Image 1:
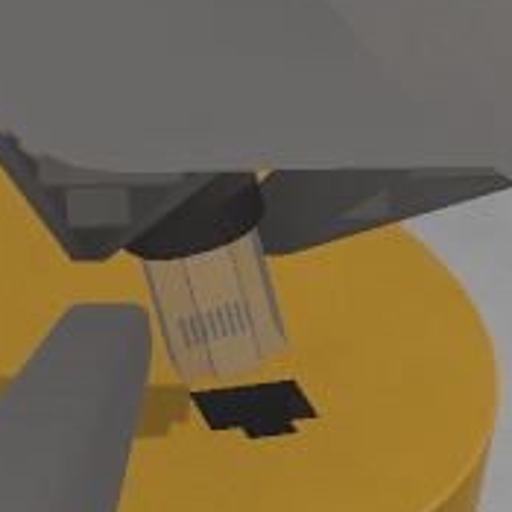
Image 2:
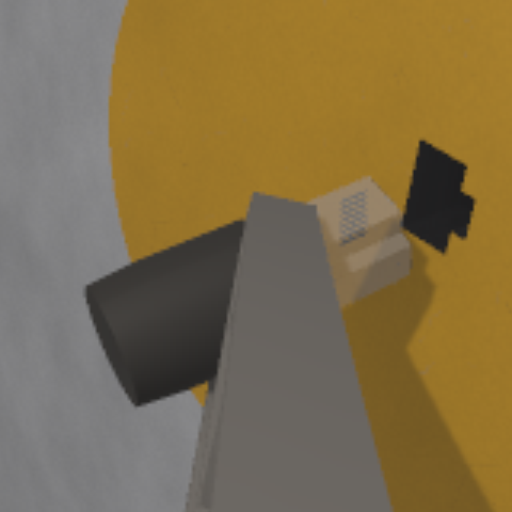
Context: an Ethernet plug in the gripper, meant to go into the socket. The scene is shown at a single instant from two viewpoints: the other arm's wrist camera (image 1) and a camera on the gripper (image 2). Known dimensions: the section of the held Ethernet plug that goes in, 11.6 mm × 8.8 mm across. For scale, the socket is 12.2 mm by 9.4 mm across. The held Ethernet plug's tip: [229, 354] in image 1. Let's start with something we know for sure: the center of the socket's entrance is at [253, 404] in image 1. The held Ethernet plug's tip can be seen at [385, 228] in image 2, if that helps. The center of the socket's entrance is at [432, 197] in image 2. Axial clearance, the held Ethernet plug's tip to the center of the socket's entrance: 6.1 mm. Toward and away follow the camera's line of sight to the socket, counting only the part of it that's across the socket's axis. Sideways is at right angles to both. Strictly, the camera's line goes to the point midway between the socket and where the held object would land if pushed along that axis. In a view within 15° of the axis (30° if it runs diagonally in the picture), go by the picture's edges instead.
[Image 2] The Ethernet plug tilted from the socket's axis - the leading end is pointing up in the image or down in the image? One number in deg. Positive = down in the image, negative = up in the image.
-3.0
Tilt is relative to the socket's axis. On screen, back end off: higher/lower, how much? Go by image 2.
Lower, 3.0°
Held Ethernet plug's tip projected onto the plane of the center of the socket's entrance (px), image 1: [223, 402]
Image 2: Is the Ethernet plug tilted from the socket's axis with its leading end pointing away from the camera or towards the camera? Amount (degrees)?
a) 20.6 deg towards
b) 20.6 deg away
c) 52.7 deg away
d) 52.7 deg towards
a
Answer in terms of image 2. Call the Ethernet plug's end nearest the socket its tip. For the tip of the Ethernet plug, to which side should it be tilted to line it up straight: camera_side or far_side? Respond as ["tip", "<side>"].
["tip", "far_side"]
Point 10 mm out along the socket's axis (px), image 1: [264, 327]
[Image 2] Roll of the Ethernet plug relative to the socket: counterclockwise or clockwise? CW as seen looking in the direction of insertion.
Clockwise
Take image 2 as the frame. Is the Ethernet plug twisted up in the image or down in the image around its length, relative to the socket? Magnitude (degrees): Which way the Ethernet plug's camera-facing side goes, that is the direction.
Down, 6.6 deg
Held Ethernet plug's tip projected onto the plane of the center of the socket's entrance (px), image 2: [420, 215]
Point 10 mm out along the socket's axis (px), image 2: [373, 219]
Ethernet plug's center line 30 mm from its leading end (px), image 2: [145, 332]
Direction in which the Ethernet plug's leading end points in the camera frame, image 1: [0.16, 0.85, 0.50]
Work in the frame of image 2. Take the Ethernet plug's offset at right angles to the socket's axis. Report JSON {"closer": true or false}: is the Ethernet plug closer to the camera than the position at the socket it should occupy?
{"closer": false}
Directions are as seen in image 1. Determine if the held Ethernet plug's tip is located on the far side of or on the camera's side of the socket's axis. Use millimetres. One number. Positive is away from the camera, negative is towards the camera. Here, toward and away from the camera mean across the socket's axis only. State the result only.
-0.3
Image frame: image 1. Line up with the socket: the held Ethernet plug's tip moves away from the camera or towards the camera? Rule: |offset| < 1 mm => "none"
none
